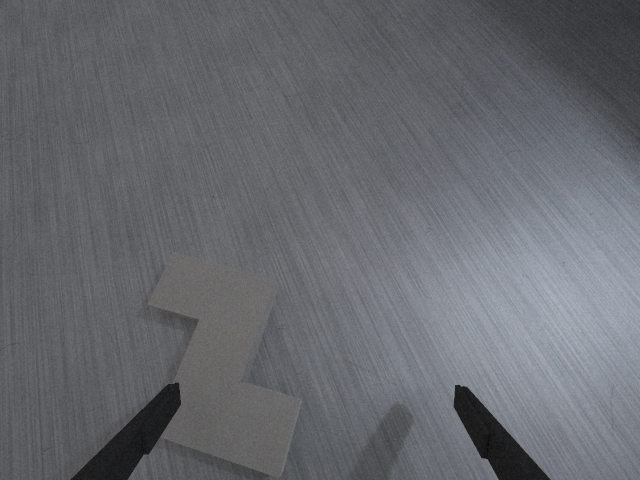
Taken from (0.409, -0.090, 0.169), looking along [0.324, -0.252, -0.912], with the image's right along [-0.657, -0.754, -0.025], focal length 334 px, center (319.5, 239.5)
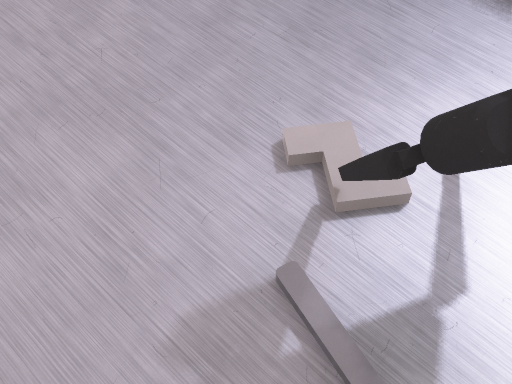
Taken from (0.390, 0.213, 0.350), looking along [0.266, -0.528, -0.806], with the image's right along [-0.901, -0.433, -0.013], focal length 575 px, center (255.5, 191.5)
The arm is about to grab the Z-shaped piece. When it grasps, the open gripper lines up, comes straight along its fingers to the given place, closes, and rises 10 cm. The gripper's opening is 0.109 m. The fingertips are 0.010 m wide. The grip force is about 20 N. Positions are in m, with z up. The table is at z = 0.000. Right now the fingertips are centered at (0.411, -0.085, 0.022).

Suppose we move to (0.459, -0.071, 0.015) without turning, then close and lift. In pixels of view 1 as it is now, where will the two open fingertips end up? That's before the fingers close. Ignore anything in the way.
(105, 328) and (344, 328)

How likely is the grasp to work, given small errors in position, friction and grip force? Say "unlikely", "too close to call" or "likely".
too close to call
